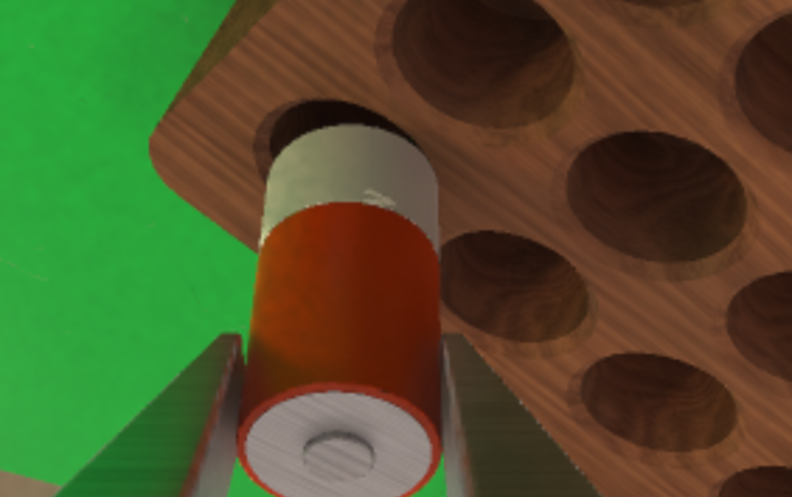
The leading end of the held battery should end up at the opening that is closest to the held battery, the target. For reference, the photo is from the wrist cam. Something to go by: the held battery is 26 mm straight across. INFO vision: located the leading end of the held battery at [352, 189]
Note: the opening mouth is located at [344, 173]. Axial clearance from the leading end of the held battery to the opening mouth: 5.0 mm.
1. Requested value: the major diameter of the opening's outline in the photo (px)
169 px

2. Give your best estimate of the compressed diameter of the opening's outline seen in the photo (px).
112 px

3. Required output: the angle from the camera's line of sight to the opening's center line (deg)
48 degrees

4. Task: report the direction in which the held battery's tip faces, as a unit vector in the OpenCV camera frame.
[0.02, -0.66, 0.75]

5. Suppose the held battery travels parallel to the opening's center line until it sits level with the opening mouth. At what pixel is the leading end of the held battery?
[363, 167]

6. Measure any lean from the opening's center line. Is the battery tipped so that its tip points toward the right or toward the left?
Its tip points toward the left.

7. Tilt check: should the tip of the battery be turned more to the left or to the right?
right

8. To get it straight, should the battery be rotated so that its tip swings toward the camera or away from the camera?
Toward the camera

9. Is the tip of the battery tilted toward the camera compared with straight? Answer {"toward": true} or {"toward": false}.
{"toward": false}

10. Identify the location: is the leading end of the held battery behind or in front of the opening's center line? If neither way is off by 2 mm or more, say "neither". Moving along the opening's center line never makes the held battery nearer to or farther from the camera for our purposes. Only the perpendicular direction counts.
in front

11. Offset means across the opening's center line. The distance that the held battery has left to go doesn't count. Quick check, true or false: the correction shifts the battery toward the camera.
False
